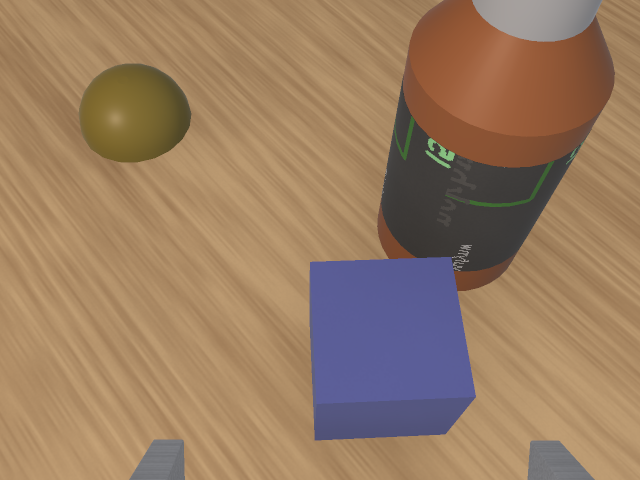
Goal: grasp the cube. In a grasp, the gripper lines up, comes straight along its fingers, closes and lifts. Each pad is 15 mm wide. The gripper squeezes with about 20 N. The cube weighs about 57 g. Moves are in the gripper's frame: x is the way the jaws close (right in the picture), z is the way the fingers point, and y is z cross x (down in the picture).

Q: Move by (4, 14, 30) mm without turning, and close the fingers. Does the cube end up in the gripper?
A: No

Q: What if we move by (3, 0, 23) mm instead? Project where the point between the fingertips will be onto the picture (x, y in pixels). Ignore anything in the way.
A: (363, 423)

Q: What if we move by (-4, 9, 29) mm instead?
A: (331, 442)

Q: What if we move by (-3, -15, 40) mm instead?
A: (335, 344)

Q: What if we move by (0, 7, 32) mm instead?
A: (347, 431)
